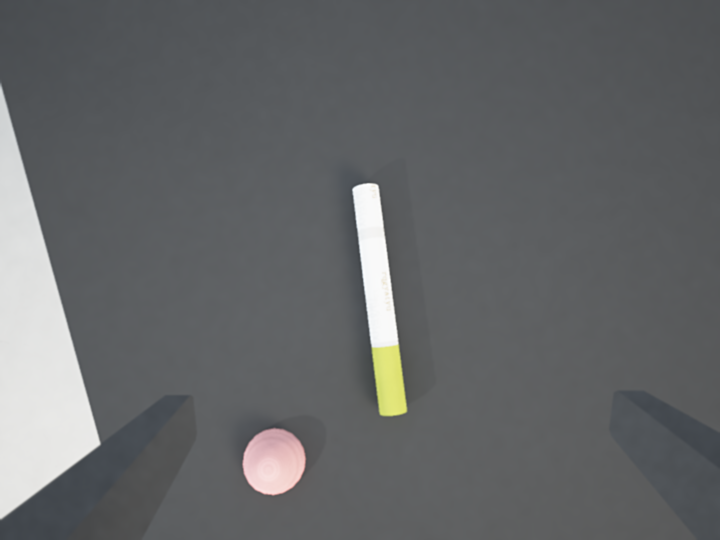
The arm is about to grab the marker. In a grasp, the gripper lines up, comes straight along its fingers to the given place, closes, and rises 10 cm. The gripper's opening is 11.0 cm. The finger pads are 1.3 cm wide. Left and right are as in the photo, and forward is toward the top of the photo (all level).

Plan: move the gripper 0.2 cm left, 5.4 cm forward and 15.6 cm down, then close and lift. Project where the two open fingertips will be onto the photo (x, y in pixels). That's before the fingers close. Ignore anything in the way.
(288, 276) and (465, 274)

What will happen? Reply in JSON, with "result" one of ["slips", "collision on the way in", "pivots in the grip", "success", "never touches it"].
{"result": "success"}
